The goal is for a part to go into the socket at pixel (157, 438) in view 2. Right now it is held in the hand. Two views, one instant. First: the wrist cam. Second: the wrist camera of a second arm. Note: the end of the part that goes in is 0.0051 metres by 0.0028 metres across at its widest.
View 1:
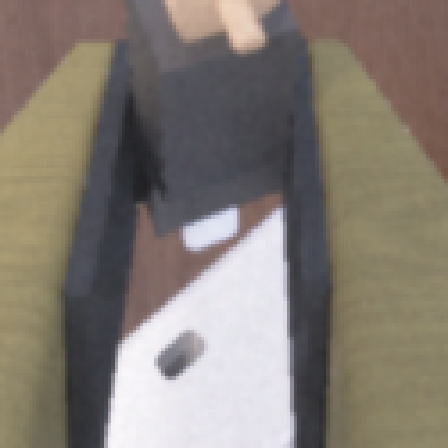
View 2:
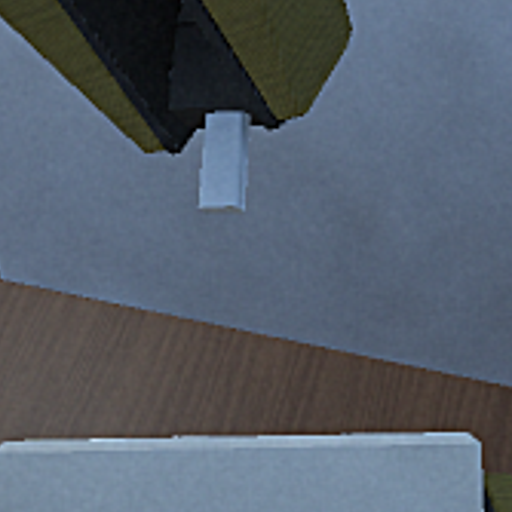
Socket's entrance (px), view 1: x=180, y=354
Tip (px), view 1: x=209, y=229
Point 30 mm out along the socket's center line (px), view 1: x=174, y=291
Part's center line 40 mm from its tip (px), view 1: x=211, y=22
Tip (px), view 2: x=221, y=209
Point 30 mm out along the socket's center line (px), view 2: x=160, y=166
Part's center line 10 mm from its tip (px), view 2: x=227, y=128
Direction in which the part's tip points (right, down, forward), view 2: [-0.04, 0.97, -0.25]
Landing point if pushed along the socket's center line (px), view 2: x=220, y=436
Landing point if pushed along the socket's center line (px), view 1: x=208, y=291
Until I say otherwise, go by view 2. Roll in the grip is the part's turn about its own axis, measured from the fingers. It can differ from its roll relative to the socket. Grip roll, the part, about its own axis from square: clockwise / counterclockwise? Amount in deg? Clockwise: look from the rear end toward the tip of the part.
Counterclockwise, 21°
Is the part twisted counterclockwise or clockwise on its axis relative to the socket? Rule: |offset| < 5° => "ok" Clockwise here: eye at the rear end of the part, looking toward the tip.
Clockwise
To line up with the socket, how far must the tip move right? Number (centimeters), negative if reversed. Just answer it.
-0.68
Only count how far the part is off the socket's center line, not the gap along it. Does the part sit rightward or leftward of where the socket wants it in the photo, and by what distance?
Rightward, 6.8 mm
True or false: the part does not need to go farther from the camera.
True
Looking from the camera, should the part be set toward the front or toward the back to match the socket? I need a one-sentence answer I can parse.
It should be set toward the front.
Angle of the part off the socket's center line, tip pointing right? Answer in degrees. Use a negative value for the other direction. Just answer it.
-4
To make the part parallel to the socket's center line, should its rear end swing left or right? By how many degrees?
Left, 4°
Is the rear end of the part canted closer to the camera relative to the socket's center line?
No
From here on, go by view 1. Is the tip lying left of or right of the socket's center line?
Right
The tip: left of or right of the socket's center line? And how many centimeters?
Right, 0.28 cm
